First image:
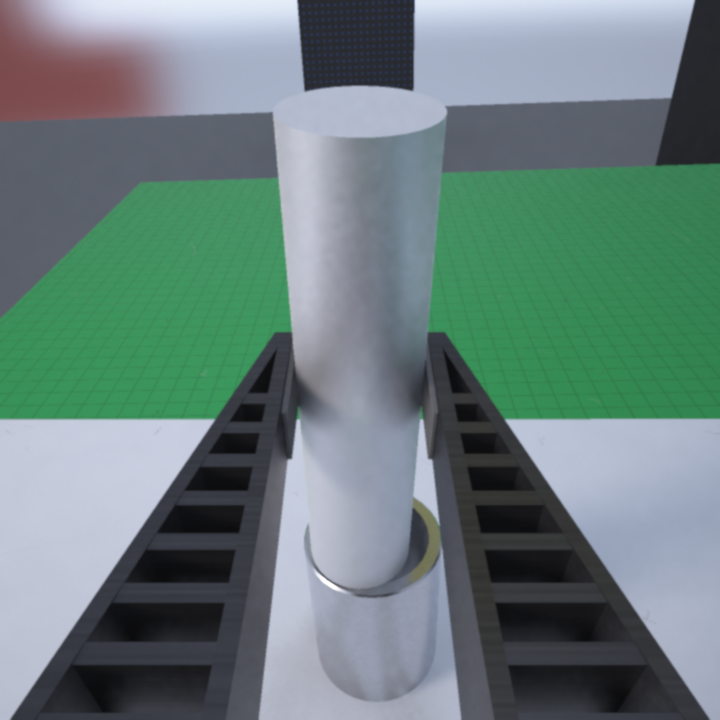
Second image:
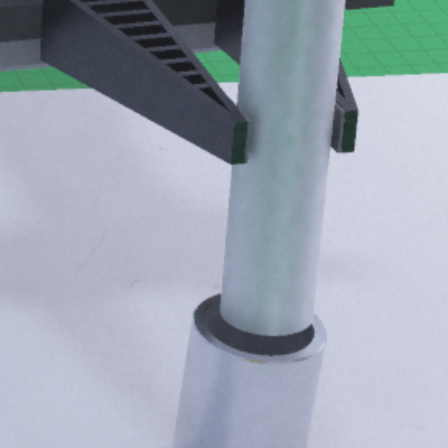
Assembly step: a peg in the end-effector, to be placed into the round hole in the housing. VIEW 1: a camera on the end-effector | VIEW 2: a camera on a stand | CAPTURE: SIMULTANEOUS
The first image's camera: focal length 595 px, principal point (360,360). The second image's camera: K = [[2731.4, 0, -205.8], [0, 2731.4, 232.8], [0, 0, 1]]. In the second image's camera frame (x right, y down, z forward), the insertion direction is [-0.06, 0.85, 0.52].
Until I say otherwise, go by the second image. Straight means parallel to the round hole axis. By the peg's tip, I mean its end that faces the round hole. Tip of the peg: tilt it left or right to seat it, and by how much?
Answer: Left by 4°

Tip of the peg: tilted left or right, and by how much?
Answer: Right by 4°

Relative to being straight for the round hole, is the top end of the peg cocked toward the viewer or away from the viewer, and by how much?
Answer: Away from the viewer, 3°

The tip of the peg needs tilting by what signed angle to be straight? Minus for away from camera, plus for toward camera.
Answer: -3°

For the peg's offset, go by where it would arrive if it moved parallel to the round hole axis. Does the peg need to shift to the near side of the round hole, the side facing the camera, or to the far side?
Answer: near

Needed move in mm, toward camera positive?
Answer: 3.9 mm

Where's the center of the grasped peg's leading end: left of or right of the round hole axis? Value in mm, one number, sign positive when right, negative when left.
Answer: 1.1

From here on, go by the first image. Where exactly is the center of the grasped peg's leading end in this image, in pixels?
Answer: (360,543)

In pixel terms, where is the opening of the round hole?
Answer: (372,535)

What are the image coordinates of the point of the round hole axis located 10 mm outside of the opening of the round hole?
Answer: (371,503)

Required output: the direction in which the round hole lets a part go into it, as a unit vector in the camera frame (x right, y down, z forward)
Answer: [0.04, 0.83, 0.56]

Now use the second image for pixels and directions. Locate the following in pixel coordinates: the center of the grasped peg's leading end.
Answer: (266,313)

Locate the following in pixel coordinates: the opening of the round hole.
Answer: (259,325)

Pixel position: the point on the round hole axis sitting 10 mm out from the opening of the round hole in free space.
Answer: (266,287)

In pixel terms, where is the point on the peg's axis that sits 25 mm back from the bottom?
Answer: (275,214)

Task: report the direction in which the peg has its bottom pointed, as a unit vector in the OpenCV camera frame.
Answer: [0.00, 0.89, 0.45]

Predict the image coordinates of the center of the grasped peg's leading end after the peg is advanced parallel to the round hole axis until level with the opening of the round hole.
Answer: (266,317)

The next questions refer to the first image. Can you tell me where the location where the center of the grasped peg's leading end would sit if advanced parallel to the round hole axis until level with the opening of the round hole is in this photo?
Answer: (360,547)

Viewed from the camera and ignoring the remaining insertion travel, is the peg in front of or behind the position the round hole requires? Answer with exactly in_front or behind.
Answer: in_front

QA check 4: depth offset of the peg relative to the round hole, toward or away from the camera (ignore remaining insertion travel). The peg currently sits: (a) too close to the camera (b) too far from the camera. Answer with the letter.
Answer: a
